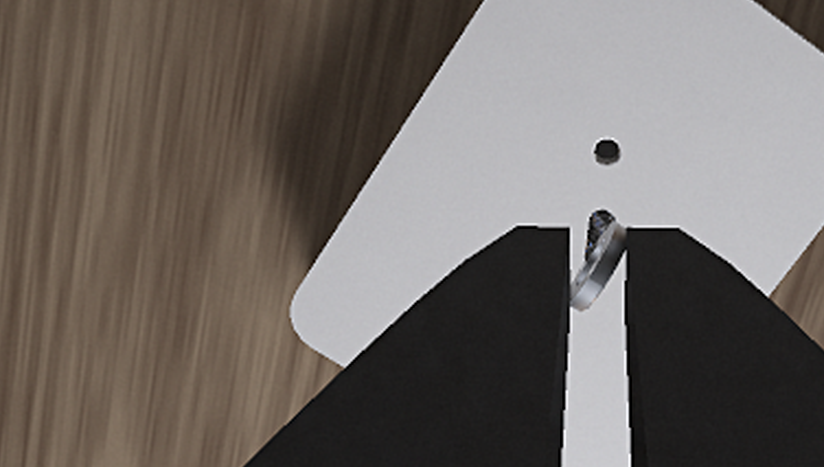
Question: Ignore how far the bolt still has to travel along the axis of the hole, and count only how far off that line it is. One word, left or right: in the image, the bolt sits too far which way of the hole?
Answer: left
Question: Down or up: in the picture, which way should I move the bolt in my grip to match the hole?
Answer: up
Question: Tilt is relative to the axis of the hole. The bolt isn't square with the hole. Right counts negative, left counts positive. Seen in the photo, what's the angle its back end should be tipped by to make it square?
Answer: -2°
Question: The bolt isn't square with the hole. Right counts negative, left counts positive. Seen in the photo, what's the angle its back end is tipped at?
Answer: 2°
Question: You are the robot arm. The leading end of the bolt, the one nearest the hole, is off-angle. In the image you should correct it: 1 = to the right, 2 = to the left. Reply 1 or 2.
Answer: 2
